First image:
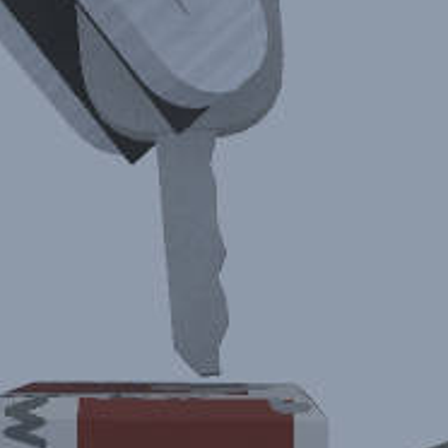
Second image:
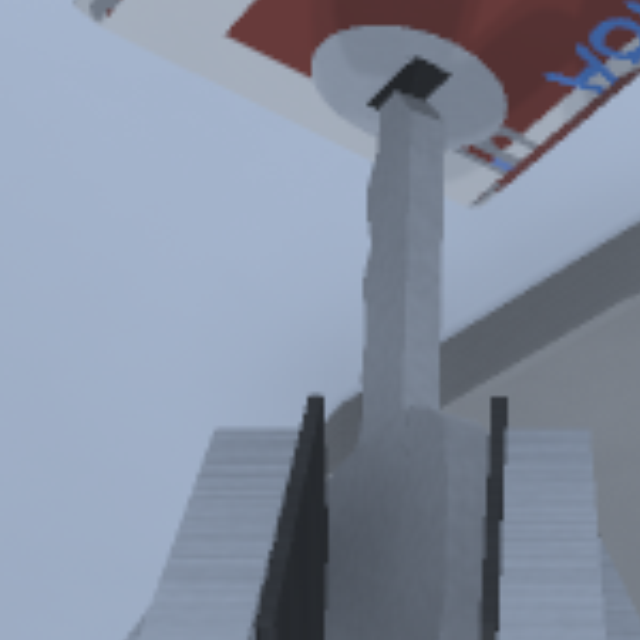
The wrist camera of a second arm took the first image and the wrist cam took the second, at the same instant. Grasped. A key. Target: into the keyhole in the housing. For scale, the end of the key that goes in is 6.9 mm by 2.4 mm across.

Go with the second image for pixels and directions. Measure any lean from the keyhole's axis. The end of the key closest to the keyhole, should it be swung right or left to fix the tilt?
It should be swung right.

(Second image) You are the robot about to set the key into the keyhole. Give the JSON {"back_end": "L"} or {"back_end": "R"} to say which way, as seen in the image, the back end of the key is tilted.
{"back_end": "R"}

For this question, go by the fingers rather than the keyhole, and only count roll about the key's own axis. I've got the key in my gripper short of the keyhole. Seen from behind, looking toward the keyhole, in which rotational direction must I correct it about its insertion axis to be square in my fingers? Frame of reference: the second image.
Counter-clockwise

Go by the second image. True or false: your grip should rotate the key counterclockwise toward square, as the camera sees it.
True

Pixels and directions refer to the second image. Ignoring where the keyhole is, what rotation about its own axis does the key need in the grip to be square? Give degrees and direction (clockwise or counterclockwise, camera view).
30° counterclockwise
